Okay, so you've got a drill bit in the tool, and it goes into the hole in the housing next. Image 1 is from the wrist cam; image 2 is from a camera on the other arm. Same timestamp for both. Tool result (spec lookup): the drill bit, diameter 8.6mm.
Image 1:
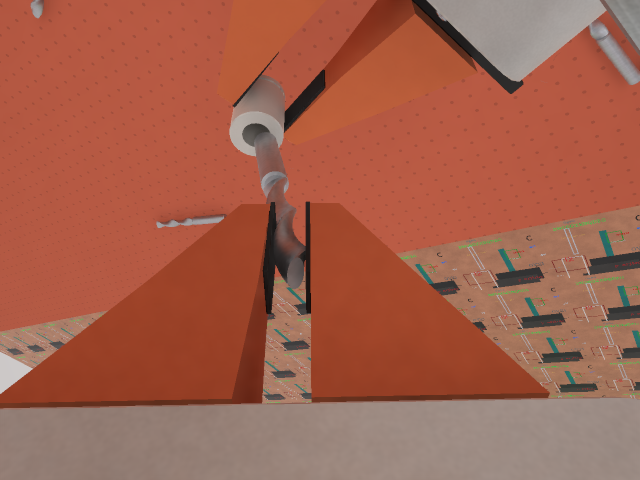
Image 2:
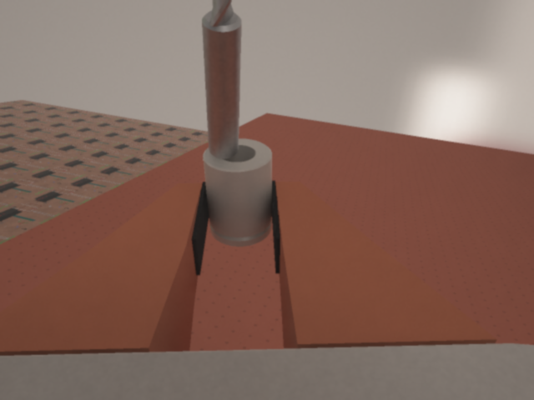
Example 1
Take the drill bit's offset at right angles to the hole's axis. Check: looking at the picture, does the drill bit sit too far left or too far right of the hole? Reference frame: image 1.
Too far right
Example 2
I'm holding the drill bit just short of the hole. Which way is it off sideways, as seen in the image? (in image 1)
Right.
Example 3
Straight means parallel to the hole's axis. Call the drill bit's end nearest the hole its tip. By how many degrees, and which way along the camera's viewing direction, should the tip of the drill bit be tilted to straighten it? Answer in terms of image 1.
18° toward the camera
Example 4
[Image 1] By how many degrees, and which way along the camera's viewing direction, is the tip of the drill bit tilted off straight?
18° away from the camera
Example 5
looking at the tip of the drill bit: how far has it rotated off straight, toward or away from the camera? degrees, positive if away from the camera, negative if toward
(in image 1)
+18°
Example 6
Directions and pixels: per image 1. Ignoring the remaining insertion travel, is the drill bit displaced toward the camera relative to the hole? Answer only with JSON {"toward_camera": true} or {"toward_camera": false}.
{"toward_camera": false}
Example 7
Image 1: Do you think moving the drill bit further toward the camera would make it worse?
No
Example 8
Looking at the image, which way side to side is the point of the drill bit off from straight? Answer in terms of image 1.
Left
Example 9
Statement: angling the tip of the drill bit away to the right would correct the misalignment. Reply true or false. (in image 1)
true
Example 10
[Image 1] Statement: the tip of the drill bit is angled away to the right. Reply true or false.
false
